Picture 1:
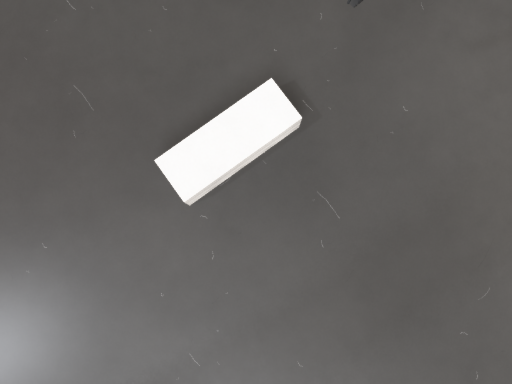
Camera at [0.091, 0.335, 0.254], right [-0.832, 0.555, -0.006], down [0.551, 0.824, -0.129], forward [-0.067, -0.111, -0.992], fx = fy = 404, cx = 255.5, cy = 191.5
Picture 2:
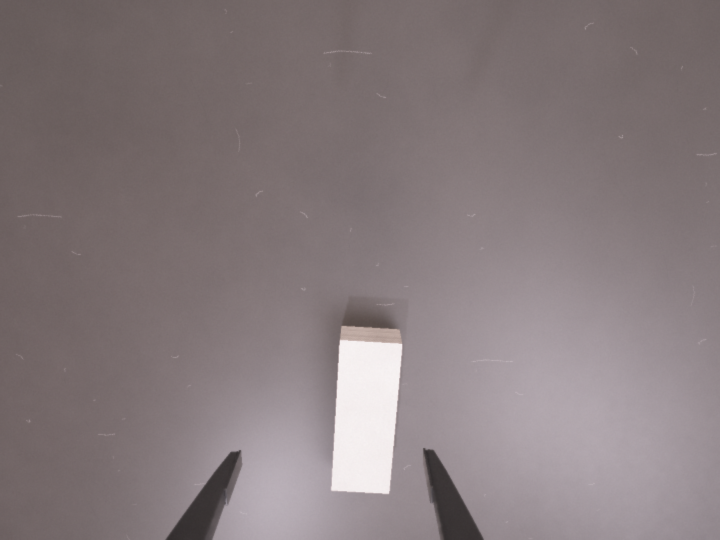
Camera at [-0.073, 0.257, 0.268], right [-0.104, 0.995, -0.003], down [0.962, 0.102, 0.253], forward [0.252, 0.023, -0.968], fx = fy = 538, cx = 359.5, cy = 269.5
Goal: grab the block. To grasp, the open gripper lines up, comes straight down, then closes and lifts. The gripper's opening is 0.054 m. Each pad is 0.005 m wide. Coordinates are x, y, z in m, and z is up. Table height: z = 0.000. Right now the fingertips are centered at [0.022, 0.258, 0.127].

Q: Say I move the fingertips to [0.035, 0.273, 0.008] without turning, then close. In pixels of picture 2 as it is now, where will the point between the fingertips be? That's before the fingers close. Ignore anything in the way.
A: [371, 346]

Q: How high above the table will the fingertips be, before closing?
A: 0.008 m

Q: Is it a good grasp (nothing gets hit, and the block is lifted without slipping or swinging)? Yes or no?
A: Yes

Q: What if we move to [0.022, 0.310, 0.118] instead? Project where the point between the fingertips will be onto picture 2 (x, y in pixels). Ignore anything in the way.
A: [497, 455]

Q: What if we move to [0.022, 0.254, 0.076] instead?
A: [328, 378]

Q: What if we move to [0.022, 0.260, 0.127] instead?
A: [338, 457]

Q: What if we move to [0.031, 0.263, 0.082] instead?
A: [350, 408]
